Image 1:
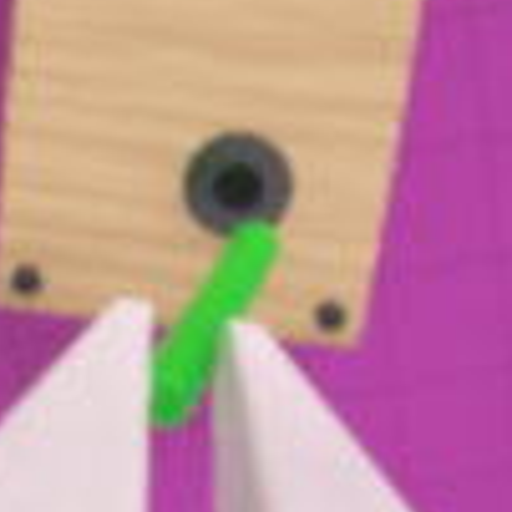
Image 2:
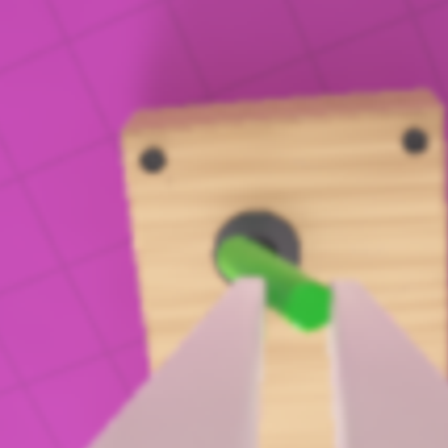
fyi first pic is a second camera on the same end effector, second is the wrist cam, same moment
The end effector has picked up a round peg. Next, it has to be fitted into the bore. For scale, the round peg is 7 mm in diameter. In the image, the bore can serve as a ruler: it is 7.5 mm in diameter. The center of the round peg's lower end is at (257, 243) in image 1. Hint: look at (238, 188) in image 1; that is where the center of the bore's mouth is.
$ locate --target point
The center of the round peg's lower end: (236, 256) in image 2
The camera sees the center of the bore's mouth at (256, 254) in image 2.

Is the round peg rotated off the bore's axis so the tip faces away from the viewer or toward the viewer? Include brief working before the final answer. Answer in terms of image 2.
Tip at (236, 256)
30 mm back along its center line: (286, 290)
If it were straight, that would be at (225, 326)
The difference has a component of 38.4 px toward the viewer
At about 6.53 px/mm, that's 38.4 / 6.53 = 5.9 mm
Its back end leans asin(5.9 / 30) = 11° that way, so its tip points away from the viewer
Answer: away
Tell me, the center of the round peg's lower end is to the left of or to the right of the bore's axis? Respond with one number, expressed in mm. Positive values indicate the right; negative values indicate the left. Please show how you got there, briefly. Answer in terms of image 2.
Tip at (236, 256), bore at (256, 254)
Gap along the axis ≈ 11.9 mm
Pushed straight in, it lands at (239, 235)
Its miss has a component of 19.3 px to the left
Scale that way ≈ 5.57 px/mm
Offset = 19.3 / 5.57 = 3.5 mm
Answer: -3.5
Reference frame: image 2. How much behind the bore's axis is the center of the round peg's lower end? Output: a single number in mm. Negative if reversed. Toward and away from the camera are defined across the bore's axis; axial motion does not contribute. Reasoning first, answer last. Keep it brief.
Image 2: tip at (236, 256), bore at (256, 254)
Image 1: tip at (257, 243), bore at (238, 188)
Let g be the gap along the axis, d the offset away from image 2's camera, and s the offset to the right in image 2
s ≈ -3.5 mm
In image 2 it looks 0.7 mm out along the axis: 0.33 g + 0.94 d + 0.03 s = 0.7
In image 1 it looks 7.9 mm out along the axis: 0.31 g - 0.84 d - 0.44 s = 7.9
Solving: g = 11.7 mm, d = -3.3 mm
Answer: -3.3
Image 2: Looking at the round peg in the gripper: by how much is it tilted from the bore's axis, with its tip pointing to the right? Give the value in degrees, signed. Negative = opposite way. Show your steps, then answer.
Tip at (236, 256)
30 mm back along its center line: (286, 290)
If it were straight, that would be at (225, 326)
The difference has a component of 56.0 px to the right
At about 7.13 px/mm, that's 56.0 / 7.13 = 7.9 mm
Its back end leans asin(7.9 / 30) = 15° that way, so its tip points to the left
Answer: -15
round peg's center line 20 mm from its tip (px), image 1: (215, 311)
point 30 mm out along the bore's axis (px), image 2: (250, 318)
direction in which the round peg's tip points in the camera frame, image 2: [-0.25, -0.16, 0.95]
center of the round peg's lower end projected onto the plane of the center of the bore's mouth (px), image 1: (253, 215)
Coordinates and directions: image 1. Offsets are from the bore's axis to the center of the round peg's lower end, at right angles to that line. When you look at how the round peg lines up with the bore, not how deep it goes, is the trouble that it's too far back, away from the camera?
Yes
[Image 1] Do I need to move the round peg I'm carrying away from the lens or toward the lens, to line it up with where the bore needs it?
I need to move it toward the lens.
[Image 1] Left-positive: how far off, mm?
-1.5 mm
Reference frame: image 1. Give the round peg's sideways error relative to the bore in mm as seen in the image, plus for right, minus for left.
+1.5 mm
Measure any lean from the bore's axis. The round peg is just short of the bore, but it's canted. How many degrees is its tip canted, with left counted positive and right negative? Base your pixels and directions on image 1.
-19°
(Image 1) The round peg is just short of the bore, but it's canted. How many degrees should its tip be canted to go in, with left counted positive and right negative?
+19°
